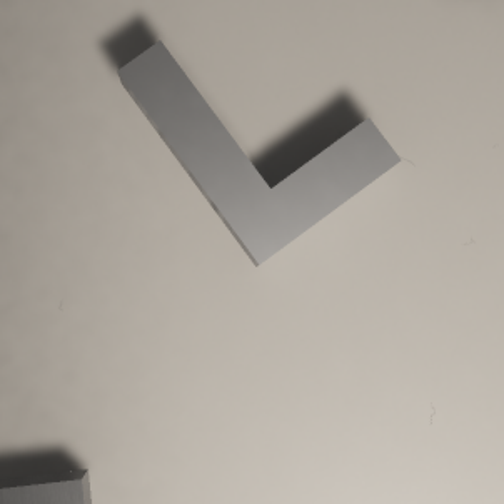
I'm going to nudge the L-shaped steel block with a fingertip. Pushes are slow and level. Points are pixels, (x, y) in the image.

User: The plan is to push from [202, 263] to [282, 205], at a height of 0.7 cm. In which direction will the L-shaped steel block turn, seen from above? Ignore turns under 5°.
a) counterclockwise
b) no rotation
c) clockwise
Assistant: a
